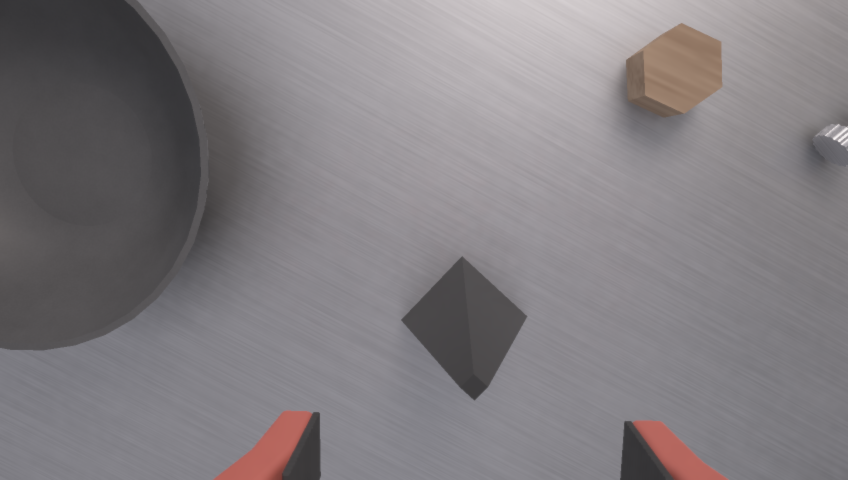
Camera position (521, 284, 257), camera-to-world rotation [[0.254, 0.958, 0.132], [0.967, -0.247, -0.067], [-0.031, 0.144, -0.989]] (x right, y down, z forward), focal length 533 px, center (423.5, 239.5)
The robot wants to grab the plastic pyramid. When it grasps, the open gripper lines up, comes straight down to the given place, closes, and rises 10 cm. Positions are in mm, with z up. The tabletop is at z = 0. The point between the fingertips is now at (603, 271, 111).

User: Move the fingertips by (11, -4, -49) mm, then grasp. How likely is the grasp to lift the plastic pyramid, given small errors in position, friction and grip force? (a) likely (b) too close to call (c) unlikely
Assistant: c

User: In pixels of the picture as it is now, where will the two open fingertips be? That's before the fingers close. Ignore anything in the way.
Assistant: (347, 406) and (574, 412)

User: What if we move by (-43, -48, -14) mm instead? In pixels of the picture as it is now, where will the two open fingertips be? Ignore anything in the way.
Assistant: (147, 332) and (424, 339)

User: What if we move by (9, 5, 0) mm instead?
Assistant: (346, 467) and (645, 476)
